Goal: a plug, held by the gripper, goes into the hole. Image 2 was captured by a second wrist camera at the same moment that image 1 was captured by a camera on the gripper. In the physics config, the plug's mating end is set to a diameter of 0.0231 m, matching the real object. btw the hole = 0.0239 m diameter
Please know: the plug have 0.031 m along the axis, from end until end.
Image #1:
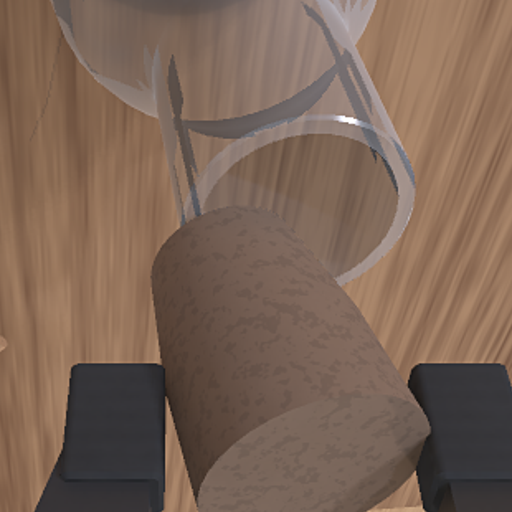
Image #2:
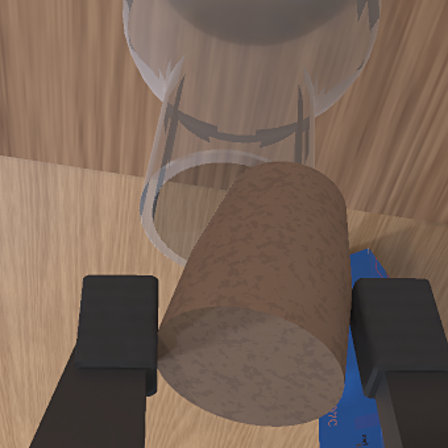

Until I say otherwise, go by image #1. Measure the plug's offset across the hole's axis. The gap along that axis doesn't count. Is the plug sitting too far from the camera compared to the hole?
Yes
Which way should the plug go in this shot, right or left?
It should go right.
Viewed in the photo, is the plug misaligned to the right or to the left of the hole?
Left
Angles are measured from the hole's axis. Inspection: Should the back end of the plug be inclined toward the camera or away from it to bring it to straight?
The back end should be inclined 2° toward the camera.
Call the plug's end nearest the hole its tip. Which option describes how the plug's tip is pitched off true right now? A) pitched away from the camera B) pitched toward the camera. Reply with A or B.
B
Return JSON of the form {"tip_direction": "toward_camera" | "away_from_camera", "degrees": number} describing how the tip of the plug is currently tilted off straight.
{"tip_direction": "toward_camera", "degrees": 2}
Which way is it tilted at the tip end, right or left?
left
